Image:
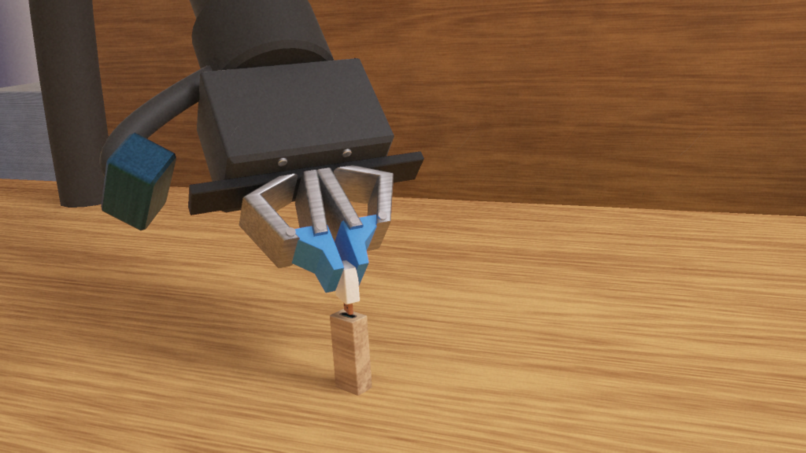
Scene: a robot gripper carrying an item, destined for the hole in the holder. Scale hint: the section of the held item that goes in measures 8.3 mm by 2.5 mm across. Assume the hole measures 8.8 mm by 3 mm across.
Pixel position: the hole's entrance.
(348, 315)
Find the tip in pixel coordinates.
(348, 311)
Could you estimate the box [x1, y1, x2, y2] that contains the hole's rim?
[341, 312, 355, 317]
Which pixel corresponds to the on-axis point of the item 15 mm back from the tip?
(346, 283)
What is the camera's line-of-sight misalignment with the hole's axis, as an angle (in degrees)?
67
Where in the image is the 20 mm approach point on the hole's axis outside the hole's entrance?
(345, 277)
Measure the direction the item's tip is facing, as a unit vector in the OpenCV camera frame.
[0.05, 0.96, 0.28]
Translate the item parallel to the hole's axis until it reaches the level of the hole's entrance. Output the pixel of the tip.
(349, 316)
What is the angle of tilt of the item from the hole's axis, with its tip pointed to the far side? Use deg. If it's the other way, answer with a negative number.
0
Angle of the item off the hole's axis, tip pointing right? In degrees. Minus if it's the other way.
0
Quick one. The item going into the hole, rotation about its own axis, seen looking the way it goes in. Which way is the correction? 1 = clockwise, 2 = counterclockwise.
2
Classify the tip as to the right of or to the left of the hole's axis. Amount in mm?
0 mm
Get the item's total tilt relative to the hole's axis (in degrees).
0
